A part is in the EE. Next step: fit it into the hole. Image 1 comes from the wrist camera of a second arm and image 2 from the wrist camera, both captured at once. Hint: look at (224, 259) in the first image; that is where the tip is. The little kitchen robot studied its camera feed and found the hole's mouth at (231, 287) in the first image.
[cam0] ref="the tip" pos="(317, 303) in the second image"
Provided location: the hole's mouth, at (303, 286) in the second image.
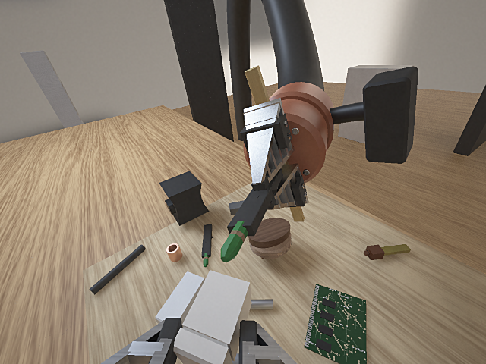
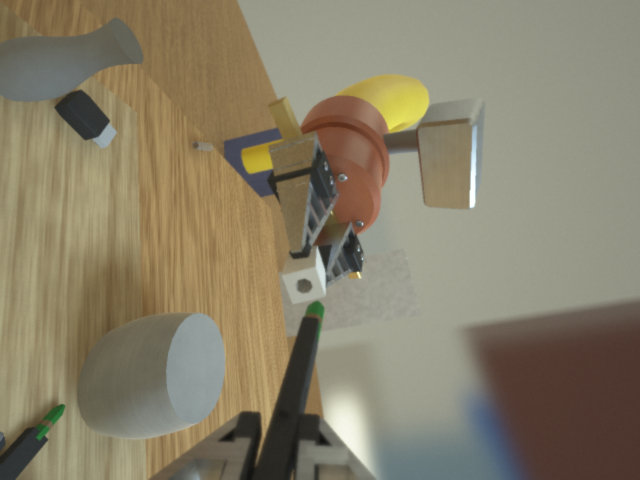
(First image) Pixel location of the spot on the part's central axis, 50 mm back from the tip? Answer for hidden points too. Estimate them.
(261, 194)
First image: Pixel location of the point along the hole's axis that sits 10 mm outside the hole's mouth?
(240, 263)
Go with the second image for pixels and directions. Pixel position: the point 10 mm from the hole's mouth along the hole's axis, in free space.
(302, 299)
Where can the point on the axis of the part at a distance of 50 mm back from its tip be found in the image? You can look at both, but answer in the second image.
(286, 425)
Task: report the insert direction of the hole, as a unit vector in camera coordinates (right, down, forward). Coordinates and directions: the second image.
[0.01, -0.37, 0.93]
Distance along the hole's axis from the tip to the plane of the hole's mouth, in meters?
0.007 m
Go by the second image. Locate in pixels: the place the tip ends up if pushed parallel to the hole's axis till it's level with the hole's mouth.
(317, 294)
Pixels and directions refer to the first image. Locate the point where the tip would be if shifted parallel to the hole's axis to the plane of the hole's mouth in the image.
(216, 276)
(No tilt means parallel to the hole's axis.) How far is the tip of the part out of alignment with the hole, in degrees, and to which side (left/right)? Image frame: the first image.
4 degrees, left
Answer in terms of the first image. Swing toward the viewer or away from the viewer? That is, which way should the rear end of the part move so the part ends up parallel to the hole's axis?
toward
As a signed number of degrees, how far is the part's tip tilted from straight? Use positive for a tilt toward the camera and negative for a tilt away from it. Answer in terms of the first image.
+6°
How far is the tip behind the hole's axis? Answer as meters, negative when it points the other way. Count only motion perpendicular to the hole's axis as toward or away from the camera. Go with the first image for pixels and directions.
-0.003
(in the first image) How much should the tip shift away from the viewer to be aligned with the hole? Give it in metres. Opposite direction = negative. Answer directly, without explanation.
+0.003
